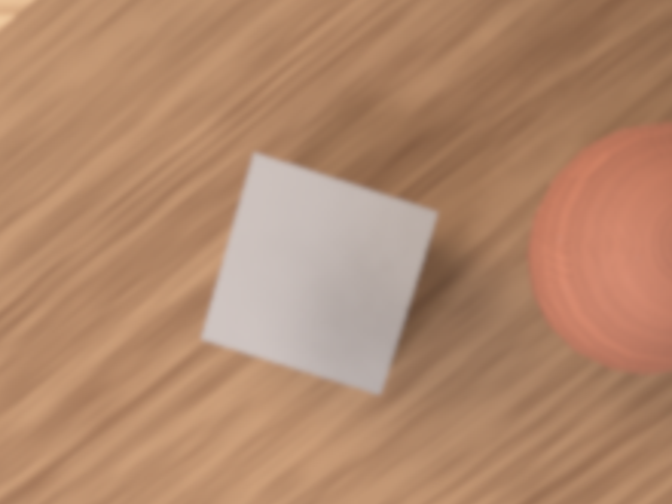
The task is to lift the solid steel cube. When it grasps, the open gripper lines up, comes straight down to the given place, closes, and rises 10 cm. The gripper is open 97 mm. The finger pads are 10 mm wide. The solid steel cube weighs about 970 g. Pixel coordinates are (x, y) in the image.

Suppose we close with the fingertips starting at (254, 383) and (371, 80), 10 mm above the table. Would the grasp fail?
No
